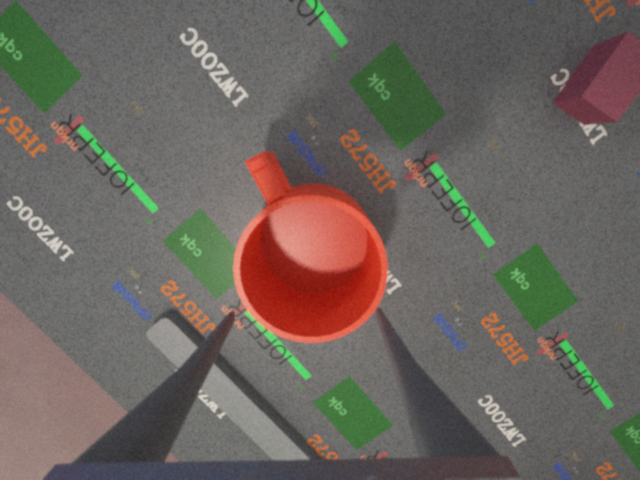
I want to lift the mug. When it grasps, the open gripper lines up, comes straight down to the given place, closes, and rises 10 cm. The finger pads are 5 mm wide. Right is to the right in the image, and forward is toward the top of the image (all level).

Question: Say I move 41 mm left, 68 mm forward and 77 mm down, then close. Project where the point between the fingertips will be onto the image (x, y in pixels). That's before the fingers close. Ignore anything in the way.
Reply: (240, 151)

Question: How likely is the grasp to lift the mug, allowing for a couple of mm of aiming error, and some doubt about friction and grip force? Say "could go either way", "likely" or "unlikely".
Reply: unlikely

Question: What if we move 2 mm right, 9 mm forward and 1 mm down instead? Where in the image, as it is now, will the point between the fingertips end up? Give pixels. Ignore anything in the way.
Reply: (311, 293)

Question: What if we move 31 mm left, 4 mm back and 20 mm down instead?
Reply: (244, 304)

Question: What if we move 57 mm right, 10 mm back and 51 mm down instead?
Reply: (409, 293)

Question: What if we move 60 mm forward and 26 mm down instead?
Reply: (306, 170)
